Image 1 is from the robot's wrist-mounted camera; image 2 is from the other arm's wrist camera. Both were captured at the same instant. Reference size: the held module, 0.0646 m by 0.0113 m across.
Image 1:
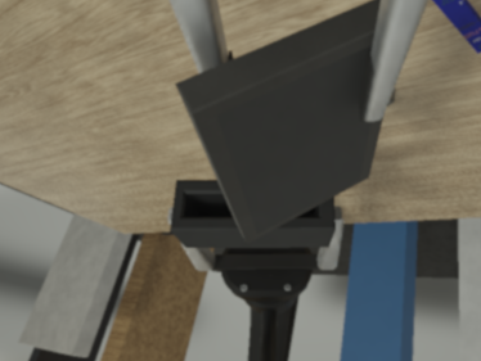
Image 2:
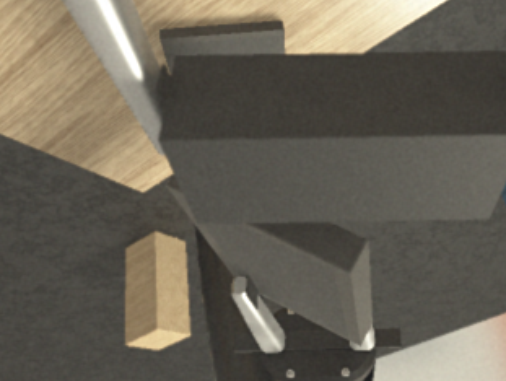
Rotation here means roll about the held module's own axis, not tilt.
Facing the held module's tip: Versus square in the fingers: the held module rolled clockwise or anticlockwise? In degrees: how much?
29° clockwise

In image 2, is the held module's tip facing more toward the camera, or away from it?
Toward

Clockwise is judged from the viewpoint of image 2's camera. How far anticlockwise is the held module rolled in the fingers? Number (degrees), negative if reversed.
-29

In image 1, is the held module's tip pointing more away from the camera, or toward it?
Away
